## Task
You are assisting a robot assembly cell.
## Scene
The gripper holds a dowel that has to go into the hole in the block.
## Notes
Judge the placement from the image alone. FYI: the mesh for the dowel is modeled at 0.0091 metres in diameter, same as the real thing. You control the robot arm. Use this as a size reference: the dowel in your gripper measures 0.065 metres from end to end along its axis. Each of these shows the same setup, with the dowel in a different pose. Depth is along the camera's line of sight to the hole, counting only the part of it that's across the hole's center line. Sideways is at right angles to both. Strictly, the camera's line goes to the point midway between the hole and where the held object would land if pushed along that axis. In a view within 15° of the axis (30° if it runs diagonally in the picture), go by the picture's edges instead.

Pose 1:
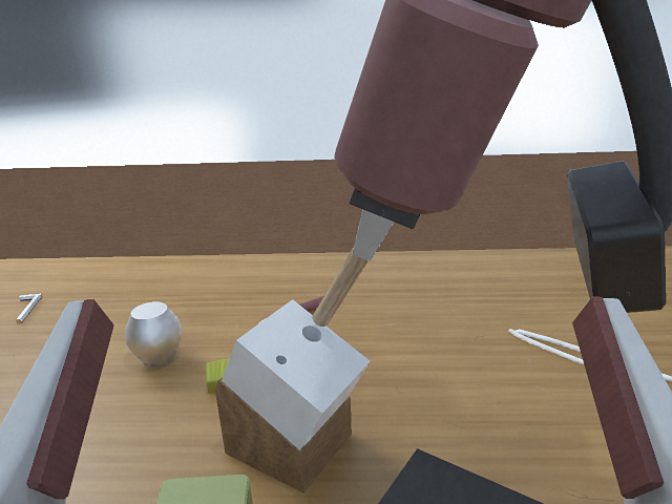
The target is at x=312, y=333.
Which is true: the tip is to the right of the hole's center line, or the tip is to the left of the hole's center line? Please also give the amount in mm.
1 mm right
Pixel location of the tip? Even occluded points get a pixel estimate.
x=319, y=320

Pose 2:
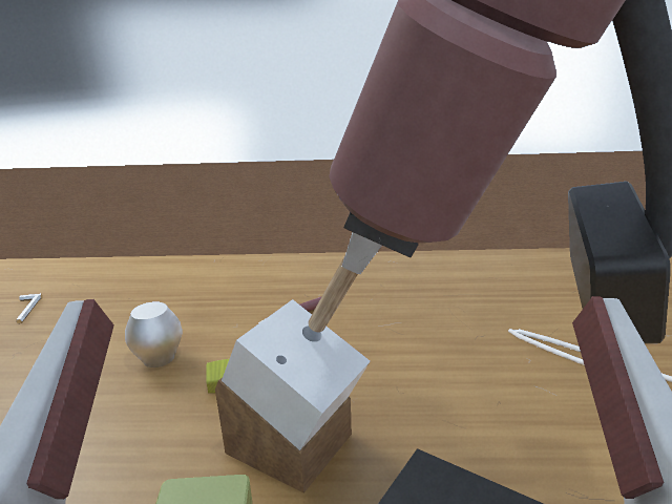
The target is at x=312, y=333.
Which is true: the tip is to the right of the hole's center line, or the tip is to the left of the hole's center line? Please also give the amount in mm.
0 mm
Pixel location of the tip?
x=316, y=325

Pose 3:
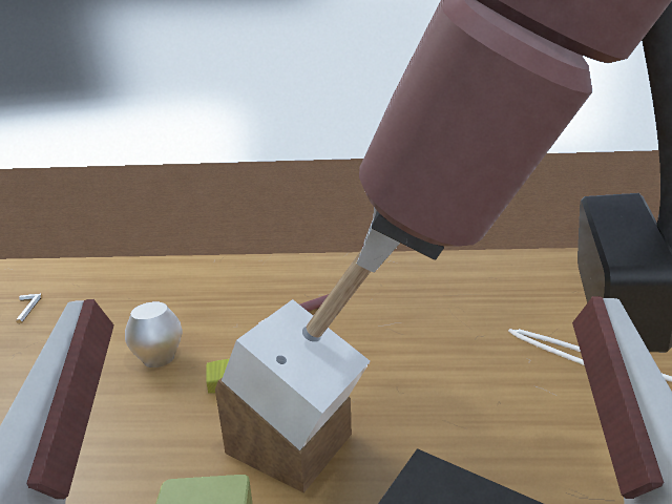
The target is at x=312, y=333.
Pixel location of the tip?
x=313, y=331

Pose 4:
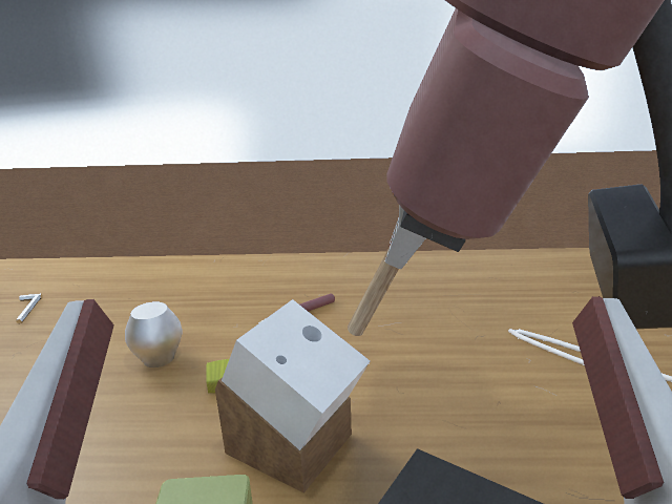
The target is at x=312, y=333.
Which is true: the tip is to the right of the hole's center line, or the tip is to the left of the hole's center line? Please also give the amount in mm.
19 mm right
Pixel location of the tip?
x=354, y=331

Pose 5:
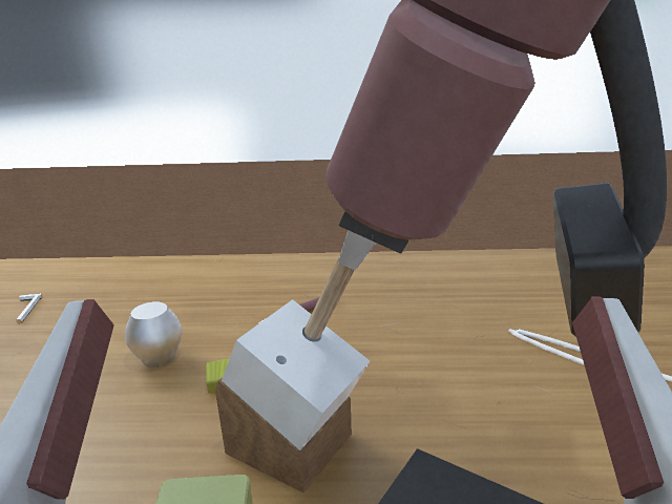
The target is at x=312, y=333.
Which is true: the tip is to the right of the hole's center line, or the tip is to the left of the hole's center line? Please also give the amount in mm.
0 mm
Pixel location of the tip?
x=312, y=333

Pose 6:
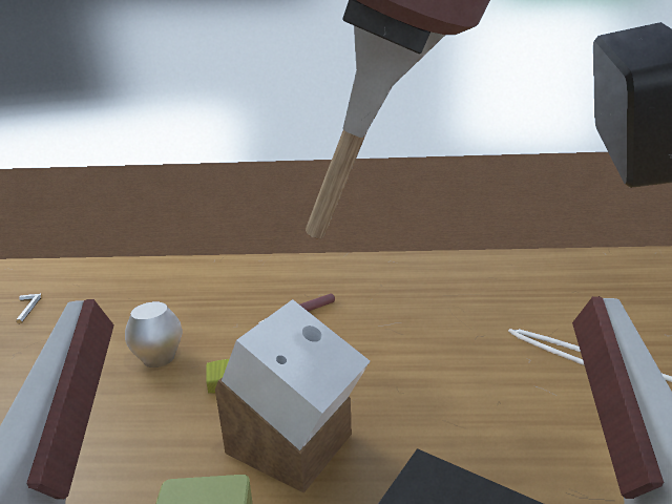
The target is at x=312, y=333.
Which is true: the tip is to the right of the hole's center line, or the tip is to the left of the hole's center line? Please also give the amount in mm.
19 mm left
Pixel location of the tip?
x=314, y=233

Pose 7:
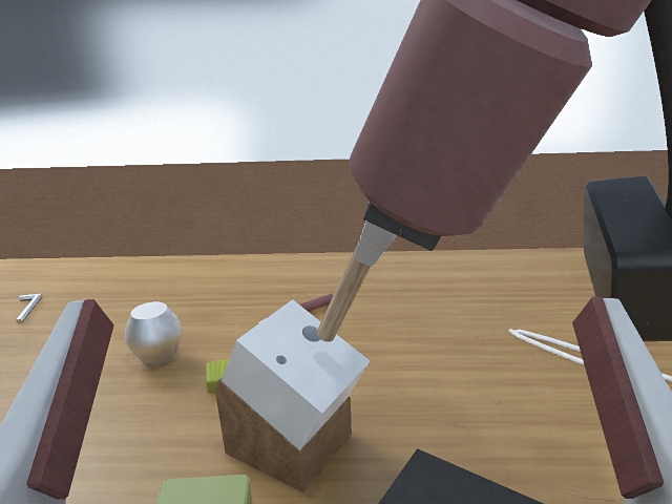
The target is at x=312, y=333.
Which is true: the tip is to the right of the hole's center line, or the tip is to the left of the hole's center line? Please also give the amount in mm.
6 mm right
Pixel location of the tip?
x=324, y=336

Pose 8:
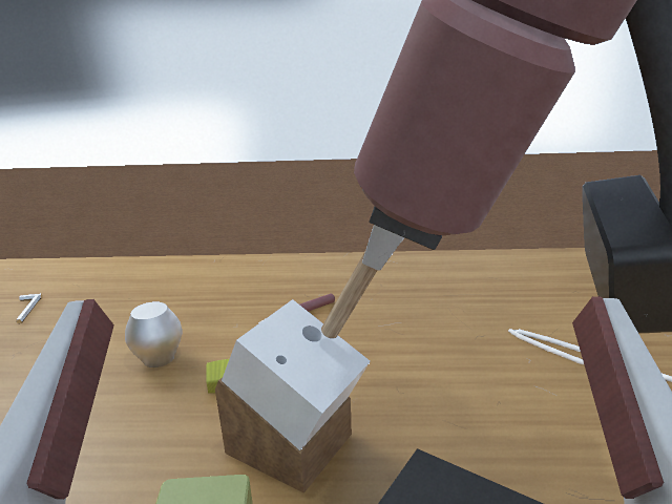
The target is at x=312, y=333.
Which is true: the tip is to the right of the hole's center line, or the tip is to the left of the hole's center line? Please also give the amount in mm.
7 mm right
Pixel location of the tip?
x=328, y=332
